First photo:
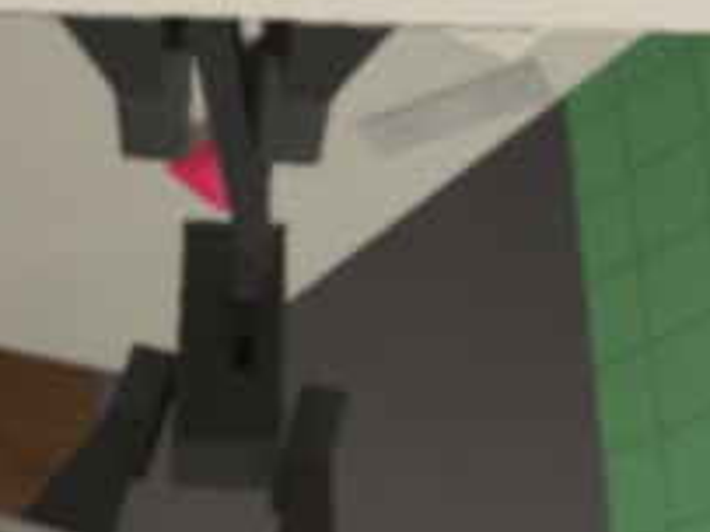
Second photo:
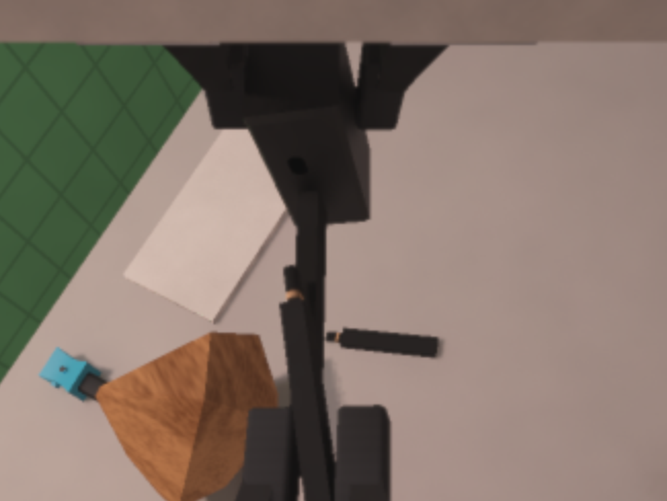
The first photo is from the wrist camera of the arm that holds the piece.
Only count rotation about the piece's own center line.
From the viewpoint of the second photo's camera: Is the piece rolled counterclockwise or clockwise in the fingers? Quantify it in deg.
1.4 degrees counterclockwise
